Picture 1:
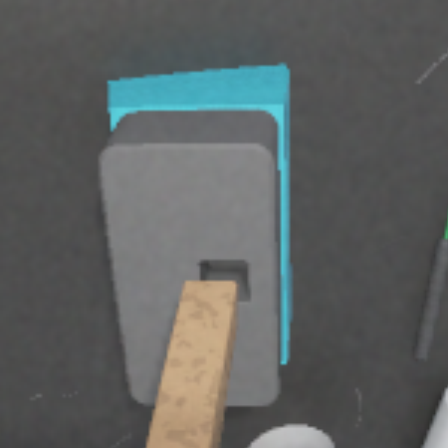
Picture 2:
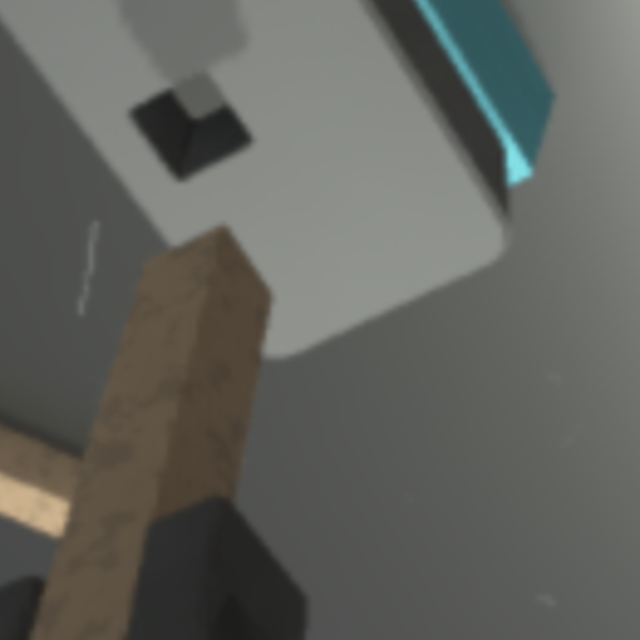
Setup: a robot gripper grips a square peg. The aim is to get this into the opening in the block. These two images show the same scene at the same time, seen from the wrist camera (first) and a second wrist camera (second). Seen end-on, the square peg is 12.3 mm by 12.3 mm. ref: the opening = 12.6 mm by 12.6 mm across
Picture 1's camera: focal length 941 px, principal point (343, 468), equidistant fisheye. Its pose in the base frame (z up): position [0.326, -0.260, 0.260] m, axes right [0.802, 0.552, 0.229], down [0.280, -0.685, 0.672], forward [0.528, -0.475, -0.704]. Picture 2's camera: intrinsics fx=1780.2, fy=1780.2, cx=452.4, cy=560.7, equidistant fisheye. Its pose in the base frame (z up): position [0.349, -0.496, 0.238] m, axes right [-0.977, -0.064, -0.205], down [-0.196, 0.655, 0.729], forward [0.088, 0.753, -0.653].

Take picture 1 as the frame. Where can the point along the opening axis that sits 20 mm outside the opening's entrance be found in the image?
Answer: (216, 325)
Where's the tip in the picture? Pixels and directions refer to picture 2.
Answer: (209, 280)
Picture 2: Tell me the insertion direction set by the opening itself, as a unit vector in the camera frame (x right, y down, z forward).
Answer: [0.00, -0.67, 0.75]
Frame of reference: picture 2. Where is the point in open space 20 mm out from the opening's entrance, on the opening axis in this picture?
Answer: (170, 201)
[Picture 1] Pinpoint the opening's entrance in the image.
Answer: (224, 282)
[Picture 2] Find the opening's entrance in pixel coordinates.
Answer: (190, 127)
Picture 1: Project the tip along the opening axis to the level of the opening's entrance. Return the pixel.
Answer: (222, 249)
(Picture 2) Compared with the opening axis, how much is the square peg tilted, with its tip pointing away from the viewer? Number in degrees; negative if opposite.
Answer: 2
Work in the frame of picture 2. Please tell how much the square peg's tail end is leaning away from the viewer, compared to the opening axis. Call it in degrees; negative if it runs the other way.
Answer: -2
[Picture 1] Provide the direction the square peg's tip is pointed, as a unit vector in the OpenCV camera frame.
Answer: [0.01, -0.71, 0.70]
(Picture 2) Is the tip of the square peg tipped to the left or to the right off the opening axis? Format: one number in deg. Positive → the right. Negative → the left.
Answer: 1
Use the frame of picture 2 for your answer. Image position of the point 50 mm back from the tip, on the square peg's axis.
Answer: (146, 530)
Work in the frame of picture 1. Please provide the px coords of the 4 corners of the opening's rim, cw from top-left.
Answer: (198, 261), (247, 261), (249, 302), (201, 302)
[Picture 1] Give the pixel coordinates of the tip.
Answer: (211, 302)
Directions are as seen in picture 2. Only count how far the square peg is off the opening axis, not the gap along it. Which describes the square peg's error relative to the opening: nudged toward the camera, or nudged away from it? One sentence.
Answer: It's nudged away from the camera.
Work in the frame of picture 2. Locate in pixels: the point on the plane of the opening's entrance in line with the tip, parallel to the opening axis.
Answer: (230, 182)
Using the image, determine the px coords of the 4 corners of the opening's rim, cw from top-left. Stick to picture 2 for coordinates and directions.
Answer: (125, 112), (204, 69), (255, 142), (177, 182)
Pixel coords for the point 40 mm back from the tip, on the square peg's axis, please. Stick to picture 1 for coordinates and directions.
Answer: (189, 418)
